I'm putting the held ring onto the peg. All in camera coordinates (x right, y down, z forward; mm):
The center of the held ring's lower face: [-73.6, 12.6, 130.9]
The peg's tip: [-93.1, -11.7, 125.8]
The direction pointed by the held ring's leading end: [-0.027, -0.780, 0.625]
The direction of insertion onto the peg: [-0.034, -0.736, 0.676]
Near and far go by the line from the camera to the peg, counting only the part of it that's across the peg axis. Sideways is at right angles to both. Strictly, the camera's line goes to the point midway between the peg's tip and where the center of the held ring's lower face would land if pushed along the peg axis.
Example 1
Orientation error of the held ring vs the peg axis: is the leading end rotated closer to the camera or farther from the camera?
Closer
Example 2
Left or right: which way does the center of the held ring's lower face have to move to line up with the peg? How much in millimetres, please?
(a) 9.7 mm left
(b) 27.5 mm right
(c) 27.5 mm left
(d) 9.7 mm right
c
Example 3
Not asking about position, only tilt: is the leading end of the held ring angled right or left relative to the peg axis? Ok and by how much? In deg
Left, 2.2°
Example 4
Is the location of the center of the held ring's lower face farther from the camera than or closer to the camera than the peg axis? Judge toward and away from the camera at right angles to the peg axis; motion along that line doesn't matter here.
Farther
